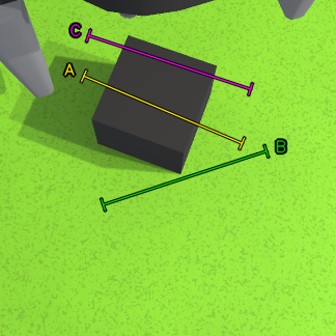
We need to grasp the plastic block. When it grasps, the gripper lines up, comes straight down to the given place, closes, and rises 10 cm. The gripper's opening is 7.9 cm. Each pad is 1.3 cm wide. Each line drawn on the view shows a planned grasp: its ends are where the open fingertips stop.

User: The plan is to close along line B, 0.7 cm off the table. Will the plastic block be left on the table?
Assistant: Yes.
